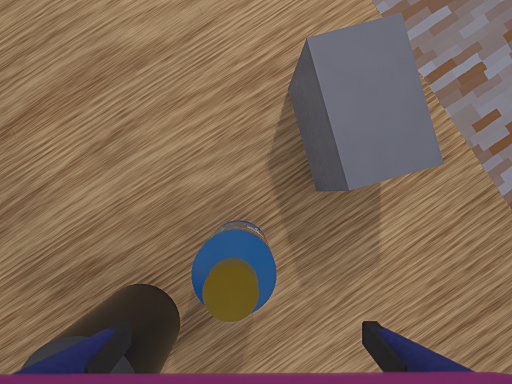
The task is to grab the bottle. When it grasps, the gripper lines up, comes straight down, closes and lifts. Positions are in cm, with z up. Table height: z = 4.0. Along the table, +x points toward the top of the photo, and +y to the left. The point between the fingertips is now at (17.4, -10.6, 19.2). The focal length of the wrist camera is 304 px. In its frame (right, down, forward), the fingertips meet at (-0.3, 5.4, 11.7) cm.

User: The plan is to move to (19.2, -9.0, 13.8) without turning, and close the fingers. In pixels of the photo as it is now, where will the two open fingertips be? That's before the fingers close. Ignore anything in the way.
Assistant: (141, 256) and (298, 256)

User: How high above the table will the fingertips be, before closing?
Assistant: 9.8 cm

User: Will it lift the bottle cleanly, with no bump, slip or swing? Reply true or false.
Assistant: false
